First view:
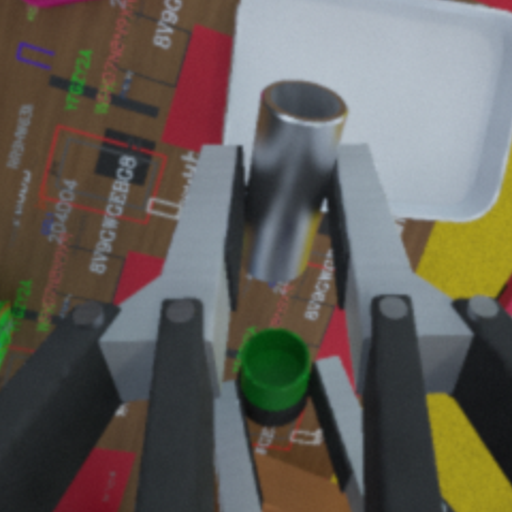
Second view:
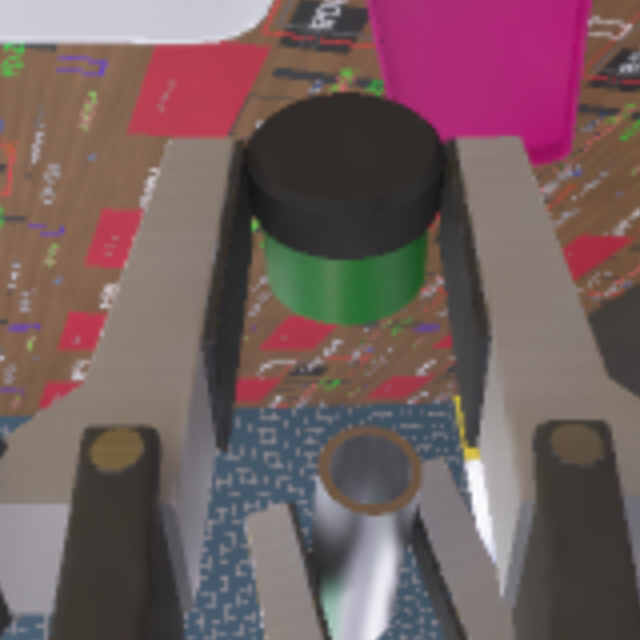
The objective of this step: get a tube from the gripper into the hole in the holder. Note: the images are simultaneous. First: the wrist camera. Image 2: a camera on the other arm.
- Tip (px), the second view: (370, 468)
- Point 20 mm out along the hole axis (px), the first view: (279, 321)
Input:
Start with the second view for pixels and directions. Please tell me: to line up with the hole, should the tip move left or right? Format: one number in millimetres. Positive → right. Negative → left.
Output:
-4.4
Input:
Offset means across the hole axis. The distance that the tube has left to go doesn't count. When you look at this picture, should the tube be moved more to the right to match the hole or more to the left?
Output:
left
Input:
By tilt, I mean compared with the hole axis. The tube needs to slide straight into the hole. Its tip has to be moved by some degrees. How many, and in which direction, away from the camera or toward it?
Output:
2 degrees, toward the camera.
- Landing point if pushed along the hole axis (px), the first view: (264, 360)
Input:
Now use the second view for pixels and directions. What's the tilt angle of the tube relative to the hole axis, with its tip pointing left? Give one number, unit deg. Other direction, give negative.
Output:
-5
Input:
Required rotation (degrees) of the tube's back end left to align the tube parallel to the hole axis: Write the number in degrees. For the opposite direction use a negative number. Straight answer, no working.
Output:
-5
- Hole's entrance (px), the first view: (276, 356)
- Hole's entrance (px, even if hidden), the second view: (346, 267)
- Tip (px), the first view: (272, 254)
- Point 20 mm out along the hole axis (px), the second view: (347, 352)
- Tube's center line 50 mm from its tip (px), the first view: (304, 102)
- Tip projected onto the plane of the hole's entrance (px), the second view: (374, 269)
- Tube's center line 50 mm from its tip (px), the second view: (348, 602)
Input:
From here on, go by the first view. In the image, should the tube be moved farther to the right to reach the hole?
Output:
Yes
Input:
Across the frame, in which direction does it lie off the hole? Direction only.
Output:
left
